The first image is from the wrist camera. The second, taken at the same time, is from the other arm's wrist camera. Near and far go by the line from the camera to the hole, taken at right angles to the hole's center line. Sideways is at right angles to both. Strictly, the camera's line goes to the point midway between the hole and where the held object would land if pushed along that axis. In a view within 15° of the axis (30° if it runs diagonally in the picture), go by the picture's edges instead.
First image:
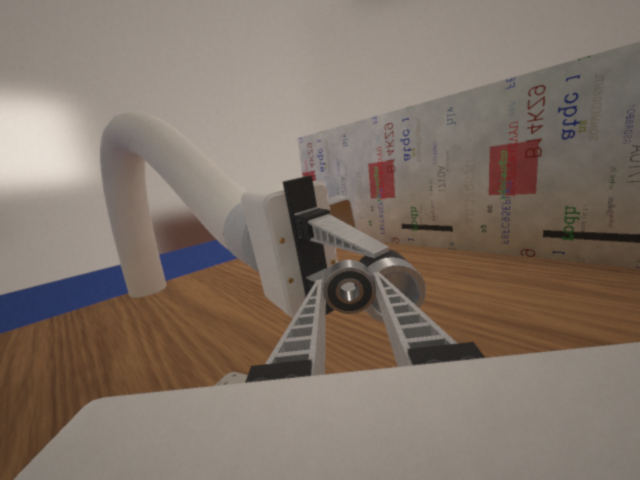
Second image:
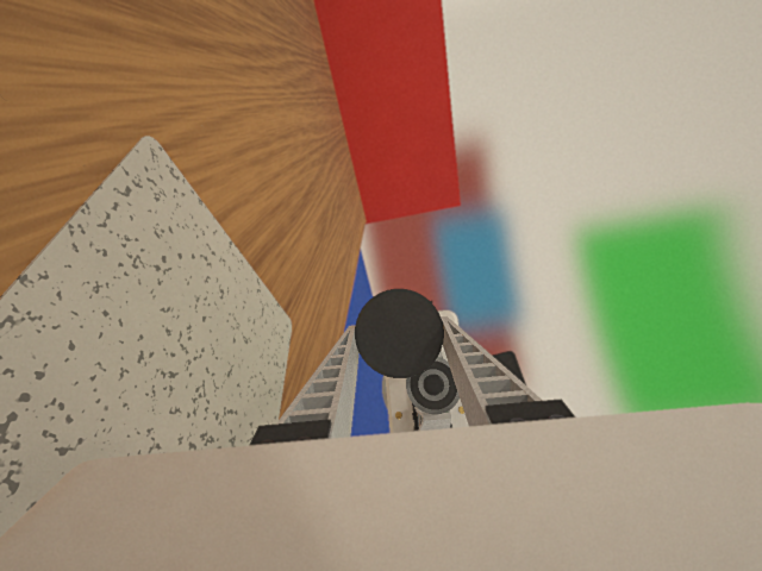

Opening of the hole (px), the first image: (394, 295)
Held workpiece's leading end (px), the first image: (348, 282)
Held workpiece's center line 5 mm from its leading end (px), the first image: (349, 287)
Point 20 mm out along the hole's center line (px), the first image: (409, 317)
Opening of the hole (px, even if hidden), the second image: (399, 334)
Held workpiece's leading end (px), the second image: (433, 384)
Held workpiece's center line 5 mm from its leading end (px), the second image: (433, 384)
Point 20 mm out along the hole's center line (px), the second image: (399, 336)
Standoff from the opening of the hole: 1.6 mm
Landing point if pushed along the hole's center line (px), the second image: (434, 385)
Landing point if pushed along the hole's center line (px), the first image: (347, 281)
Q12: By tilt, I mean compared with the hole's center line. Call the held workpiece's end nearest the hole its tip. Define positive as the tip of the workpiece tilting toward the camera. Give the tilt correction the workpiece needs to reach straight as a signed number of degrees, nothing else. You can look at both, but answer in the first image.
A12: 4
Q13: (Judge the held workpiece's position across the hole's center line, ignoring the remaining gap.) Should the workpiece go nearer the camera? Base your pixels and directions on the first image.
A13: No
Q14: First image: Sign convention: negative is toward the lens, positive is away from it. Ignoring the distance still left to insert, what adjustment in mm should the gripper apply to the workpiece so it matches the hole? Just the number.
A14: 20.1
